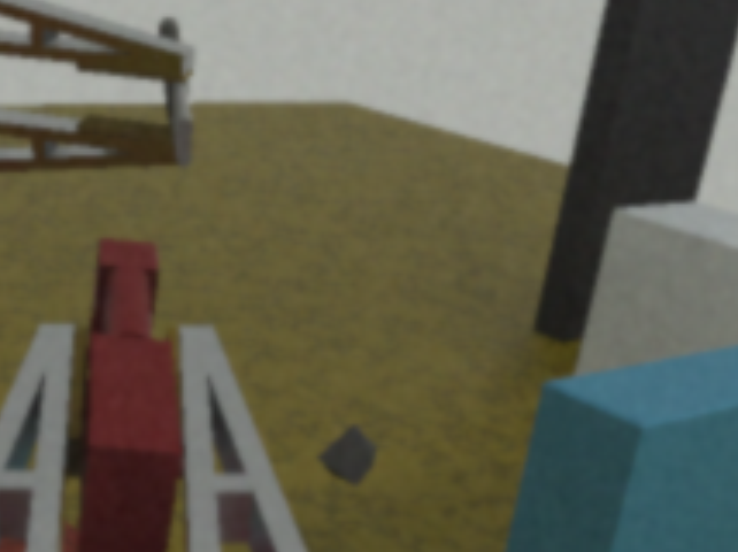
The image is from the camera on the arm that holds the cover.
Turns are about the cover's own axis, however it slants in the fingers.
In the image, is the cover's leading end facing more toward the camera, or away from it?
away
